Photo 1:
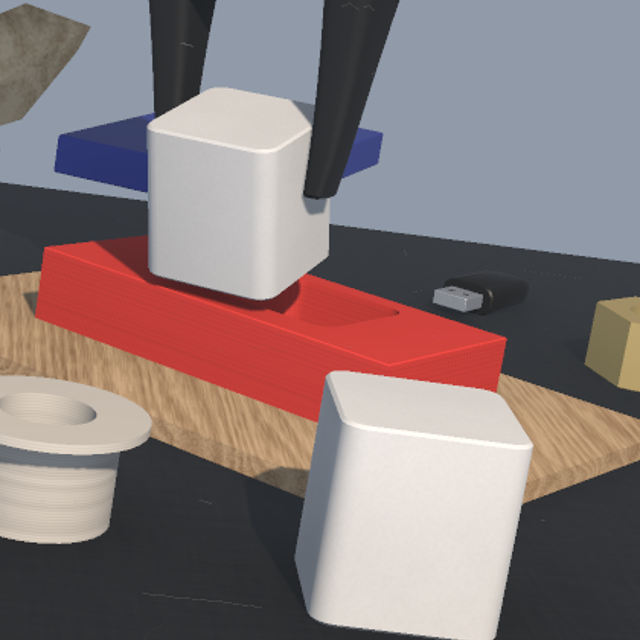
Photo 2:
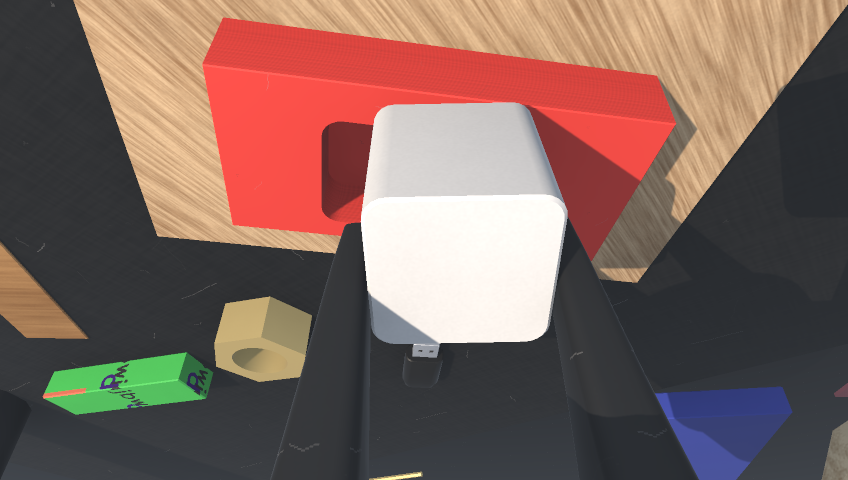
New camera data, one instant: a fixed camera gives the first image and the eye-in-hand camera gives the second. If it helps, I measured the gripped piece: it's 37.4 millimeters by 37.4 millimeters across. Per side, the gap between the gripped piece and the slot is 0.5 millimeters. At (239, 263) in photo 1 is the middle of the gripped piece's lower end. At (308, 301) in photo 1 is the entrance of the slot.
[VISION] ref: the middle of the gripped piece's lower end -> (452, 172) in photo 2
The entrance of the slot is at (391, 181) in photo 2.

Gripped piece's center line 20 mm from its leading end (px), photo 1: (240, 192)
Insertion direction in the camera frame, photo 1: [-0.15, 0.96, 0.22]
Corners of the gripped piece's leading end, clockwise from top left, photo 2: (375, 106), (530, 103), (517, 229), (384, 231)
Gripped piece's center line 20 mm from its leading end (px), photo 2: (456, 217)
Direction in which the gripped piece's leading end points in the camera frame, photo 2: [-0.01, -0.60, 0.80]
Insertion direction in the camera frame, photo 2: [0.02, -0.78, 0.63]
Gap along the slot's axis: 7.9 mm
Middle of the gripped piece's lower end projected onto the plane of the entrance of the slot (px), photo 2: (451, 151)
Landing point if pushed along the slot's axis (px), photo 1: (235, 291)
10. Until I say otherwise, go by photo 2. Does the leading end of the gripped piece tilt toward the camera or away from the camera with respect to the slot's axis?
Away
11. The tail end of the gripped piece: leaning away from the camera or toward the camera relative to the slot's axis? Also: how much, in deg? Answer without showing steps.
14° toward
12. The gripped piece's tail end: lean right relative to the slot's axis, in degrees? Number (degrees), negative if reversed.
1
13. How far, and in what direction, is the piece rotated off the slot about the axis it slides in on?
9 degrees counterclockwise
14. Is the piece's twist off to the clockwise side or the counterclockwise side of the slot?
counterclockwise
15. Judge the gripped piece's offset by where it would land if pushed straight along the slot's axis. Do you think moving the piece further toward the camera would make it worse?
Yes
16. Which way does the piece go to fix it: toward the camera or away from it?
Away from the camera, 12.0 mm.
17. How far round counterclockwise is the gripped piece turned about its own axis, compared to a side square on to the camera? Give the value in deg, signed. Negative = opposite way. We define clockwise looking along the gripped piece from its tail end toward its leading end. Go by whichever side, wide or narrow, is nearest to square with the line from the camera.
-6
